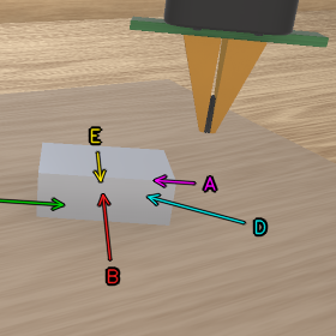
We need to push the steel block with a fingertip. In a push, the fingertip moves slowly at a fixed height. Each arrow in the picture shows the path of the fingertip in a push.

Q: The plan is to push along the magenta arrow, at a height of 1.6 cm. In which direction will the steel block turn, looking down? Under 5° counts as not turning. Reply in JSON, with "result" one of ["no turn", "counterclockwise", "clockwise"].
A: {"result": "no turn"}
